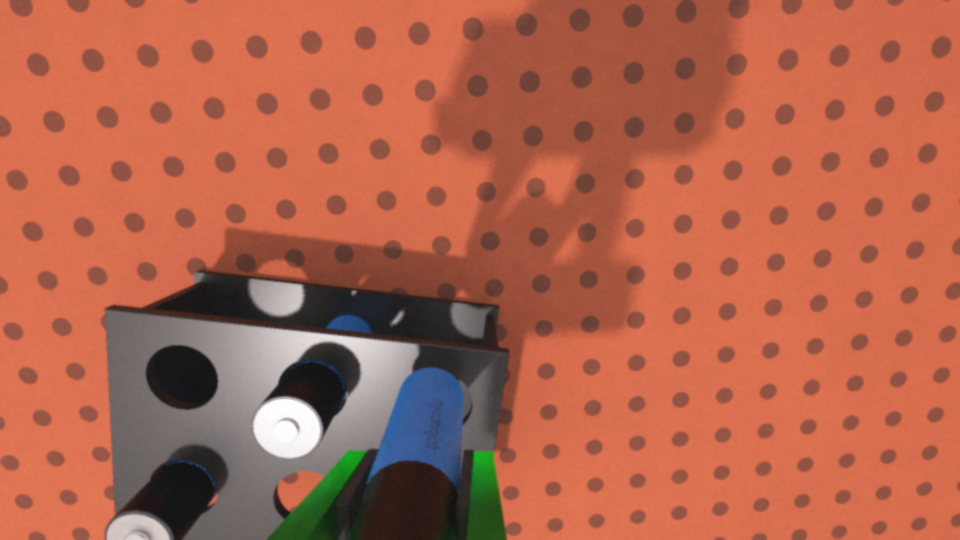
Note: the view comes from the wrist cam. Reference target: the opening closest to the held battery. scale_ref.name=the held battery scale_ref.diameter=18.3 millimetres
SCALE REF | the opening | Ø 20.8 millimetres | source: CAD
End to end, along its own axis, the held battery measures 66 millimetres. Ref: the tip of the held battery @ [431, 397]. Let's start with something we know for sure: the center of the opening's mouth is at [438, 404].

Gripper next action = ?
Swing the held battery's back end 2 degrees away from the viewer, pivoting on its leading end. Move the held battery 2.4 mm to the right and 6.9 mm away from the viewer. Then slide it straight in.
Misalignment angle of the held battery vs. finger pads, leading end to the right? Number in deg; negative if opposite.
-2
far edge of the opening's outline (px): [434, 434]
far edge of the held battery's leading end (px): [427, 427]
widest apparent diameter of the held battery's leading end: 65 px
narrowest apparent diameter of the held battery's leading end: 60 px
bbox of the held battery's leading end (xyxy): [398, 367, 463, 427]
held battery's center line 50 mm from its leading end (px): [406, 526]
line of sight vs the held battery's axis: 27 degrees
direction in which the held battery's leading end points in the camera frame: [-0.02, -0.19, 0.98]
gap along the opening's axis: 9.1 mm
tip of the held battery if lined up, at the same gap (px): [436, 420]
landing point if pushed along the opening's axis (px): [433, 382]
